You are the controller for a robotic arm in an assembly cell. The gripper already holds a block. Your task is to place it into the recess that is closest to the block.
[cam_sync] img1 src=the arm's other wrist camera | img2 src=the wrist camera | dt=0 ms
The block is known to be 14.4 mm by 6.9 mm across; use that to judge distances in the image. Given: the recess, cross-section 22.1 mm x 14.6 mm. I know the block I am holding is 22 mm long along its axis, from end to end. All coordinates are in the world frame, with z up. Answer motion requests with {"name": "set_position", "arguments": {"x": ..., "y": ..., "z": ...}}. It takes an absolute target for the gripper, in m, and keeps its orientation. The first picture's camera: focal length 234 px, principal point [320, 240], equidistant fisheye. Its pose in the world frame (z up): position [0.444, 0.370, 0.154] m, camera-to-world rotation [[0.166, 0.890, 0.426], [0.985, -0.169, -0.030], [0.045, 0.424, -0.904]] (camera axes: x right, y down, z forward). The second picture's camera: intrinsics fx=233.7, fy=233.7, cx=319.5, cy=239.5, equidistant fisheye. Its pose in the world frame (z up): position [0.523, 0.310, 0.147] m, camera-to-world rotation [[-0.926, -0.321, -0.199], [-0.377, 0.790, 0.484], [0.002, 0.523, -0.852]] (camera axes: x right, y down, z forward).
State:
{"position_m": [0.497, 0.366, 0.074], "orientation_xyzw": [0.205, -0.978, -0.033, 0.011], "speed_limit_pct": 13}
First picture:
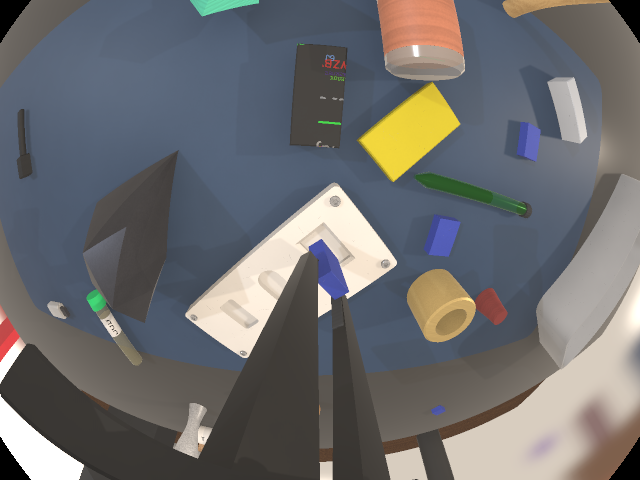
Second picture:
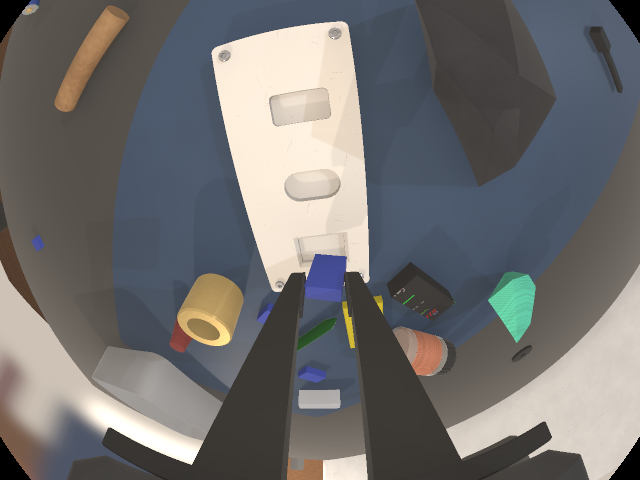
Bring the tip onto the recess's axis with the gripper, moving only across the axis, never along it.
{"name": "set_position", "arguments": {"x": 0.501, "y": 0.367, "z": 0.074}}
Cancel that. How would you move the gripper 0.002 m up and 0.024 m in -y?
{"name": "set_position", "arguments": {"x": 0.497, "y": 0.342, "z": 0.076}}
